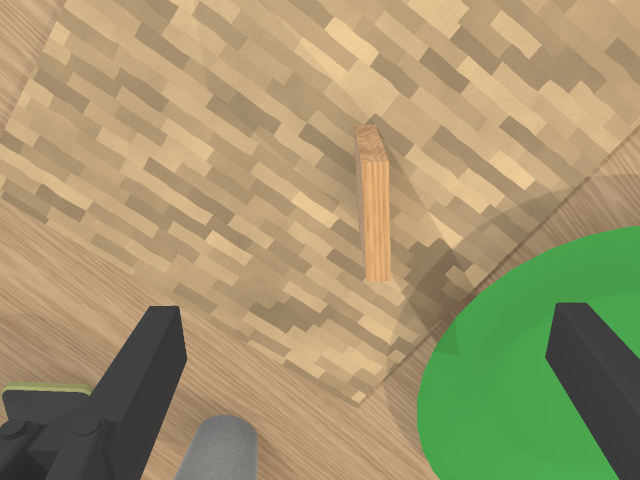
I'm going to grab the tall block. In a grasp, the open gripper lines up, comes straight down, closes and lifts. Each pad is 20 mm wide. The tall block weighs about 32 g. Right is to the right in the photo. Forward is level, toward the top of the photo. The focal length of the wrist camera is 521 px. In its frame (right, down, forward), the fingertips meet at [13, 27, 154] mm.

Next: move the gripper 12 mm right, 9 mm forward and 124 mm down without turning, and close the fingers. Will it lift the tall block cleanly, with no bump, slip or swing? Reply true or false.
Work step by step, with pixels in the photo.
Open fingertips: [266, 175] and [481, 172]
Their height above the table: 44 mm
Way in: clear.
The fingers overlap it by 29 mm from their tips.
Width at the pads: 12 mm
Once gripped, the pads press on it head-on.
Weight: about 32 g
Center of mass: [371, 197], 15 mm horizontally from the middle of where it's gripped
The pads can hold that.
Answer: true
